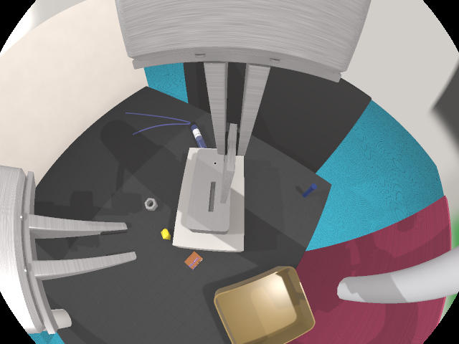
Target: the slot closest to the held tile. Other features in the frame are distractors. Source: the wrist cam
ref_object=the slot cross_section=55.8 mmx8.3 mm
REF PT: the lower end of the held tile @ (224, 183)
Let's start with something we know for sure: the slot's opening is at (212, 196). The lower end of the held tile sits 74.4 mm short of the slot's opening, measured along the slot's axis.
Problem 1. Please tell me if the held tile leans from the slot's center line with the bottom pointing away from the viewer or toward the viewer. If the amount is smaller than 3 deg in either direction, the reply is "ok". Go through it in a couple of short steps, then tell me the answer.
Bottom at (224, 183)
50 mm back along its center line: (229, 160)
If it were straight, that would be at (225, 160)
The difference has a component of 0.4 px toward the viewer
At about 0.83 px/mm, that's 0.4 / 0.83 = 0.5 mm
Its tail end leans asin(0.5 / 50) = 1° that way, so its bottom points away from the viewer
Answer: ok
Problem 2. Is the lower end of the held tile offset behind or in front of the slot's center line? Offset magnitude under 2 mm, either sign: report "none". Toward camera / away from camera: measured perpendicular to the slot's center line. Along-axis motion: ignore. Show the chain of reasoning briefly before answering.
Bottom at (224, 183), slot at (212, 196)
Gap along the axis ≈ 74.4 mm
Pushed straight in, it lands at (223, 203)
Its miss has a component of 7.8 px toward the viewer
Scale that way ≈ 0.55 px/mm
Offset = 7.8 / 0.55 = 14.2 mm
Answer: in front
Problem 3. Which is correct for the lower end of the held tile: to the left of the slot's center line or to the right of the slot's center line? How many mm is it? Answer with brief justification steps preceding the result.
Bottom at (224, 183), slot at (212, 196)
Gap along the axis ≈ 74.4 mm
Pushed straight in, it lands at (223, 203)
Its miss has a component of 11.0 px to the right
Scale that way ≈ 0.59 px/mm
Offset = 11.0 / 0.59 = 18.6 mm
Answer: 18.6 mm right
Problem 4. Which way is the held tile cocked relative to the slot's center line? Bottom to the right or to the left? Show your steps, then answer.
Bottom at (224, 183)
50 mm back along its center line: (229, 160)
If it were straight, that would be at (225, 160)
The difference has a component of 3.4 px to the right
At about 1.01 px/mm, that's 3.4 / 1.01 = 3.4 mm
Its tail end leans asin(3.4 / 50) = 4° that way, so its bottom points to the left
Answer: left
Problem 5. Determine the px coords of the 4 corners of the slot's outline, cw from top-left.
(211, 181), (215, 181), (213, 211), (208, 211)
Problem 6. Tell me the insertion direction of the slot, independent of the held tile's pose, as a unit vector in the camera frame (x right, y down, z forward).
[-0.05, 0.52, 0.85]
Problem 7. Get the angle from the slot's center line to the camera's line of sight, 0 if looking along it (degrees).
23
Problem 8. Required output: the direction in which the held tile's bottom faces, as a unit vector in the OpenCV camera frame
[-0.12, 0.51, 0.85]
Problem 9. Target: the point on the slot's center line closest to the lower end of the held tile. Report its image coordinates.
(209, 174)
